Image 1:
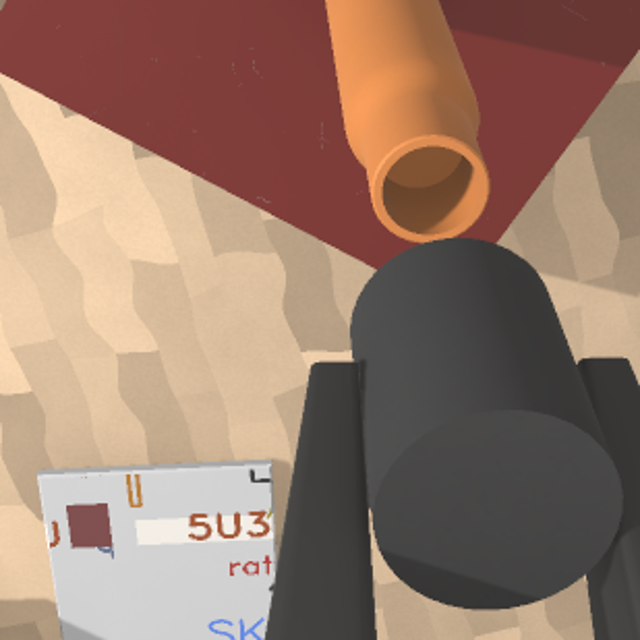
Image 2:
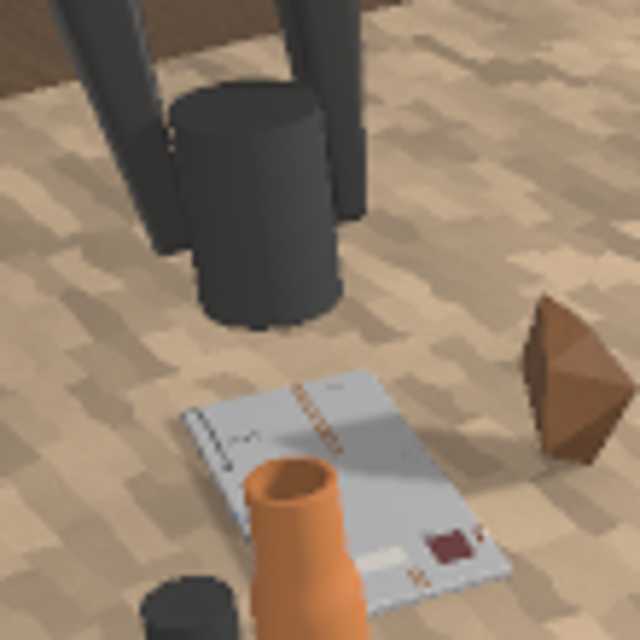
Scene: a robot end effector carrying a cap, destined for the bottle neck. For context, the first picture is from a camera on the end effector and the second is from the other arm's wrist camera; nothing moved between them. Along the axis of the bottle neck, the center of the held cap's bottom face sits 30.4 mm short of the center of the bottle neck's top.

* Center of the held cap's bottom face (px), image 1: [451, 327]
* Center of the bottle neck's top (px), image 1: [430, 191]
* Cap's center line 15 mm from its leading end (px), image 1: [472, 411]
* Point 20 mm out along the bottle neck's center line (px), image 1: [452, 271]
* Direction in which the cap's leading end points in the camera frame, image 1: [-0.04, -0.48, 0.88]
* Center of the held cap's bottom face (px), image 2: [272, 298]
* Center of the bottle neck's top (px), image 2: [289, 479]
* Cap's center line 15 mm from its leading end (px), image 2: [258, 204]
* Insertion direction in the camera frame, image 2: [-0.01, 0.85, 0.53]
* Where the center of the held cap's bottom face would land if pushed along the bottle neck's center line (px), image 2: [297, 475]
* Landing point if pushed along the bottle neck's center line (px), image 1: [419, 196]

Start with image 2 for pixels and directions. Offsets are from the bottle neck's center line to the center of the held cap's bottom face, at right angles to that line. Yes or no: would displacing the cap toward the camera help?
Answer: Yes

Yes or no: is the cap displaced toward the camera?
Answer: No

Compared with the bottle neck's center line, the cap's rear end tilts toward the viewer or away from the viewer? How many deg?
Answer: 0°

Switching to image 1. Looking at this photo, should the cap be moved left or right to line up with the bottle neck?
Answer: It should be moved right.

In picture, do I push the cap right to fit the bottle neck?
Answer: Yes
